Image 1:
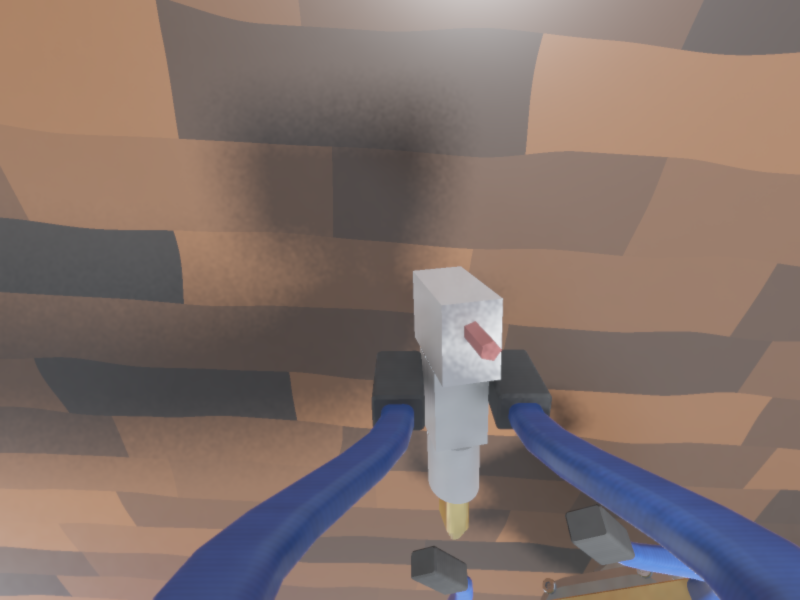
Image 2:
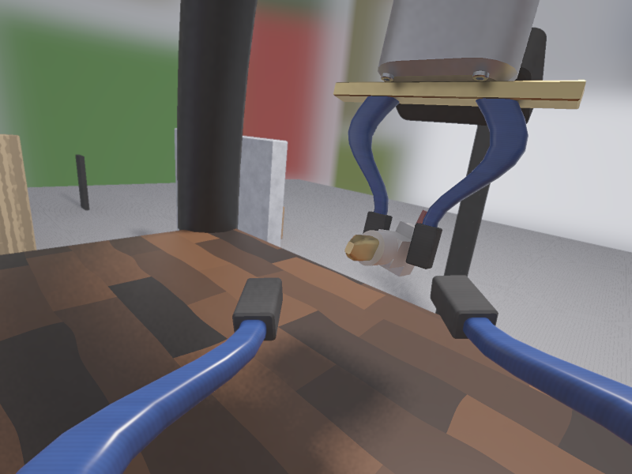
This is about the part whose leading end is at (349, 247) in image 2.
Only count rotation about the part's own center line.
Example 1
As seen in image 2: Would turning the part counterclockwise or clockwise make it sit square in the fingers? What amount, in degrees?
counterclockwise, 11.1°
